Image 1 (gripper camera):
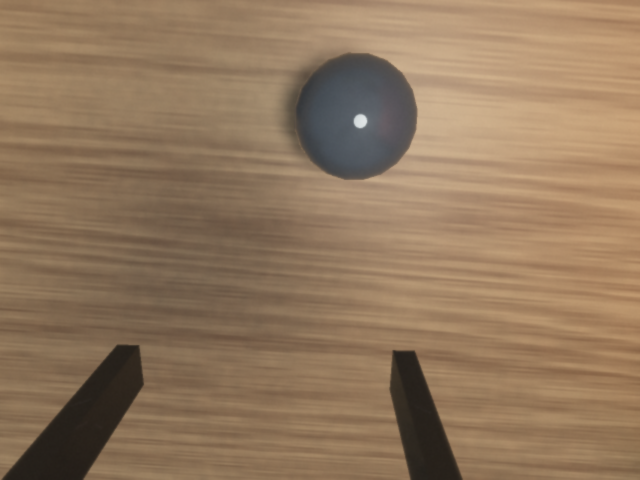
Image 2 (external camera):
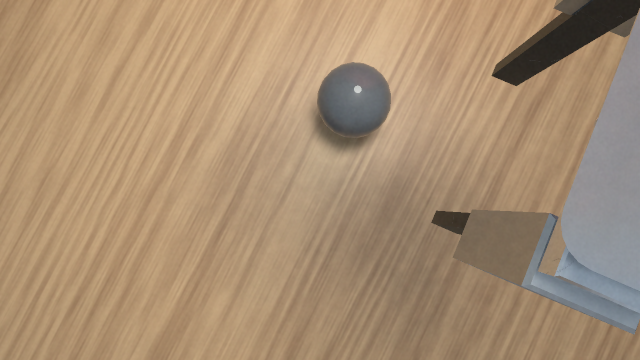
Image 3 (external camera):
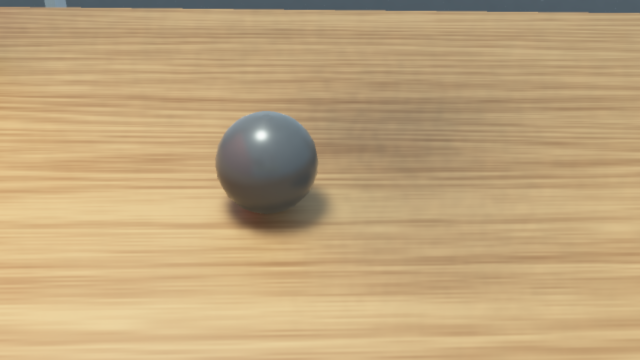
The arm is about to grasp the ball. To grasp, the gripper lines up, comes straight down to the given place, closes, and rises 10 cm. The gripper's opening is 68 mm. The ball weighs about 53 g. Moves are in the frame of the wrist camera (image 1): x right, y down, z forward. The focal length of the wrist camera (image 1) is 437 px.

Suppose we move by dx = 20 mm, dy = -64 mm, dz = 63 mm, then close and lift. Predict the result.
It slips out as the fingers close.
